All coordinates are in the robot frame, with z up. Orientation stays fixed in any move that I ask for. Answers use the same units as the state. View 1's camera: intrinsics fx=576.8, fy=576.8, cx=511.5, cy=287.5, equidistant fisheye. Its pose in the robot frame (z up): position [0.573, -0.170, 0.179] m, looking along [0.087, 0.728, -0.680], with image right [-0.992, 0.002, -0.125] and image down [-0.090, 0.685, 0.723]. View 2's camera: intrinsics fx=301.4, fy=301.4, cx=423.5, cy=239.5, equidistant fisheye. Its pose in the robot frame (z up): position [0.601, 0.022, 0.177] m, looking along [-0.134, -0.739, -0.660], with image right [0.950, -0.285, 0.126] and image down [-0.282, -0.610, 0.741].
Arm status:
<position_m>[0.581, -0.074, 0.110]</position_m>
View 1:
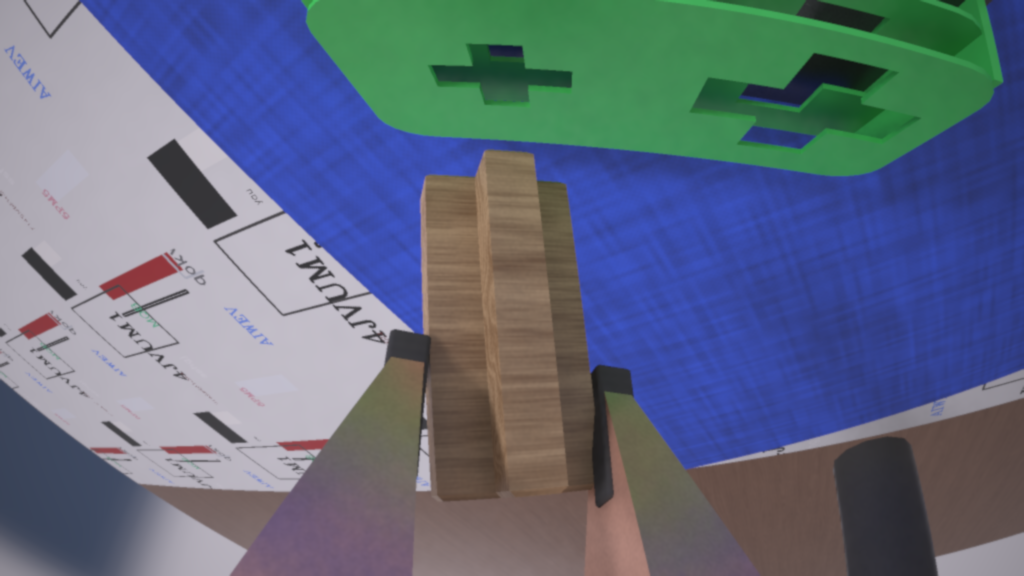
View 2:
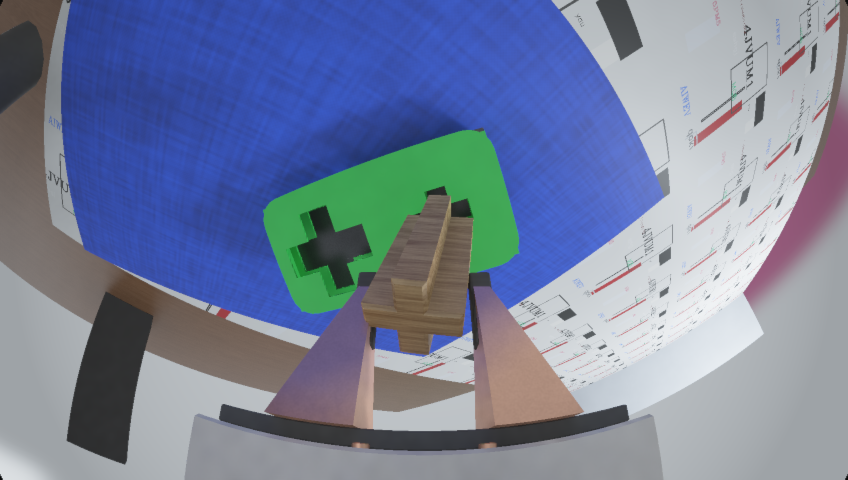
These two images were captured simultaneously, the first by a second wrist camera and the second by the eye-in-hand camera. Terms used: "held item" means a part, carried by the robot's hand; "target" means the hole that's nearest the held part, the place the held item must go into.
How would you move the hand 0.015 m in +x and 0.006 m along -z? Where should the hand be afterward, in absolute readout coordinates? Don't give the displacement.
[0.596, -0.074, 0.104]
